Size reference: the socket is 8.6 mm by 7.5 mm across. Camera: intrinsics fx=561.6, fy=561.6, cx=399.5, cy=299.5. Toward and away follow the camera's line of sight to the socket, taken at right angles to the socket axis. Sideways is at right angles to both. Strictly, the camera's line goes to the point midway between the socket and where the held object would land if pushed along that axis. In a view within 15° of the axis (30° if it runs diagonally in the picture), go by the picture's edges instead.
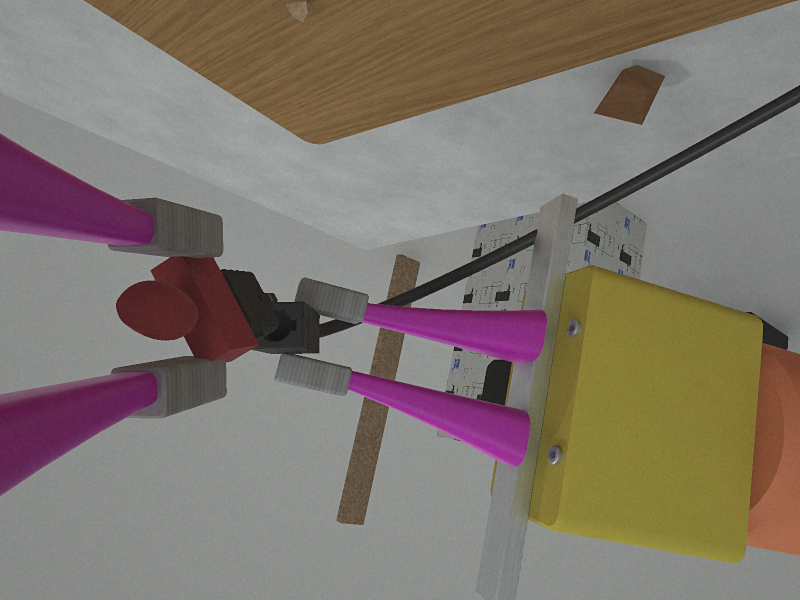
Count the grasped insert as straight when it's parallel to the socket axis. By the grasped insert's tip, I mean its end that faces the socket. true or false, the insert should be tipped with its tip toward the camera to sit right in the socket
false

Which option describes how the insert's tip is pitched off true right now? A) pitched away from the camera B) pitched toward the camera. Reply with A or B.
B

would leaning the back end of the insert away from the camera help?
no

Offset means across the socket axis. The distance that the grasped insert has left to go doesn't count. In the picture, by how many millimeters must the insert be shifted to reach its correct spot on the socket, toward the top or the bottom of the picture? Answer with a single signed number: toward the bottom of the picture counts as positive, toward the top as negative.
+2.3 mm

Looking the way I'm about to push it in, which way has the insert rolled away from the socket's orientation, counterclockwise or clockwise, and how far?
Counterclockwise, 28°.

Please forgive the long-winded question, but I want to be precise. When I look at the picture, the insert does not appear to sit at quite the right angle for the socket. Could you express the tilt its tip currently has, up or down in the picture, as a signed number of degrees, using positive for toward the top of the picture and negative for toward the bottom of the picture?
+12°

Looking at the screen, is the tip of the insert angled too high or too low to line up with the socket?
Too high

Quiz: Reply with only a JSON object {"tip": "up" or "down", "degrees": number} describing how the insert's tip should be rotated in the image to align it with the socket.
{"tip": "down", "degrees": 12}

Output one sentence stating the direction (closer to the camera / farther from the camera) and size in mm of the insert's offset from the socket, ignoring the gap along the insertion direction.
The insert is 2.2 mm farther from the camera.

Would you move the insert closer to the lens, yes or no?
Yes
